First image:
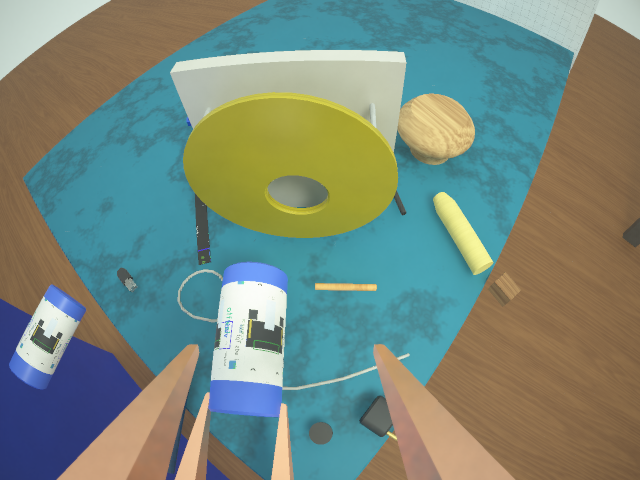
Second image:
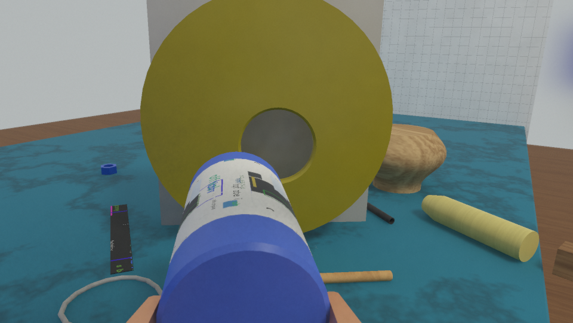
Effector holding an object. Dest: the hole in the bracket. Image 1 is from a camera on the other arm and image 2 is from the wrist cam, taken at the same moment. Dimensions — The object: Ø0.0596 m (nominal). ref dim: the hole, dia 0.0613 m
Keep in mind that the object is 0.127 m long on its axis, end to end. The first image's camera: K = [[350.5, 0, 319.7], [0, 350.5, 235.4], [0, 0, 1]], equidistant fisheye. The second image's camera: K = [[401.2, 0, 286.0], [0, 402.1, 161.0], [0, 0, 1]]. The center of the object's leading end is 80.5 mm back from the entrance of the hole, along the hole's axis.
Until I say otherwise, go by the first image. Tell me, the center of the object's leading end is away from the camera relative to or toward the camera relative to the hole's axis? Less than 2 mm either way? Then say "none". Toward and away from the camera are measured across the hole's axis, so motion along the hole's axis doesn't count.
away
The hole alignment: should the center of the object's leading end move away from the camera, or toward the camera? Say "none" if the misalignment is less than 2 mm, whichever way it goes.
toward
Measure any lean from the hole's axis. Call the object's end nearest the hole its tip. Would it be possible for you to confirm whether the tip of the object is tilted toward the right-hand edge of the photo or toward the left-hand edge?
It is tilted toward the left-hand edge.
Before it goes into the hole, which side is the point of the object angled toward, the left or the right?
It's angled toward the left.
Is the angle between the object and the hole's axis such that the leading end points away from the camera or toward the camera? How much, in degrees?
away, 1 deg
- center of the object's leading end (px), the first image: (255, 275)
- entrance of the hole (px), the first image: (297, 196)
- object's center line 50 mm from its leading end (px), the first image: (250, 327)
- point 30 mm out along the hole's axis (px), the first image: (294, 222)
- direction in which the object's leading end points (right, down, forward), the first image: [0.01, -0.86, 0.51]
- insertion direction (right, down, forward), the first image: [0.06, -0.87, 0.50]
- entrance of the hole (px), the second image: (277, 146)
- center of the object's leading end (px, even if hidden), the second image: (236, 196)
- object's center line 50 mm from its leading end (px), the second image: (239, 229)
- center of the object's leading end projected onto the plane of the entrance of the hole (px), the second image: (238, 161)
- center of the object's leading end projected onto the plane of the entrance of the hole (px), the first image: (267, 203)
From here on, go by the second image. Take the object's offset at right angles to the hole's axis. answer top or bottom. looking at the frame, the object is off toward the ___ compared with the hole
bottom
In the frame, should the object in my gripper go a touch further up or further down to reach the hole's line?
up
